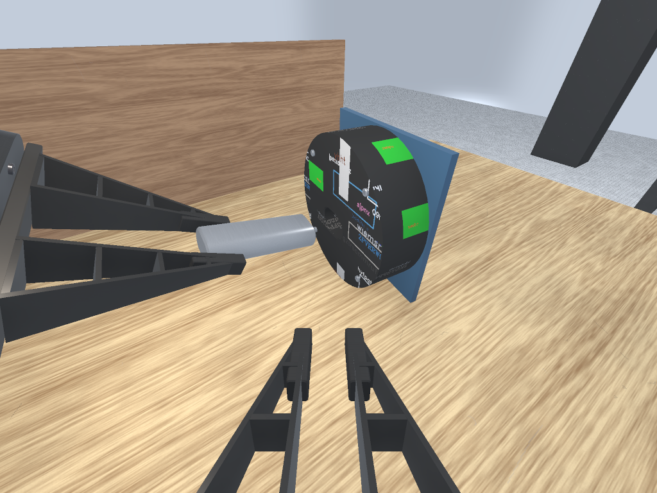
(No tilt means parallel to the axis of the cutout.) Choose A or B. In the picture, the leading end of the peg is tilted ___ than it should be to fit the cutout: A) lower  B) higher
A
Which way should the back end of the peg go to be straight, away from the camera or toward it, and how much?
Away from the camera, 13 degrees.
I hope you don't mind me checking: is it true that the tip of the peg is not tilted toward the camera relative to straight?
Yes
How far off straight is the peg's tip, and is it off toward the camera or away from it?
13°, away from the camera
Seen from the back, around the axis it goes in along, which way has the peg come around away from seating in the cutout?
Clockwise
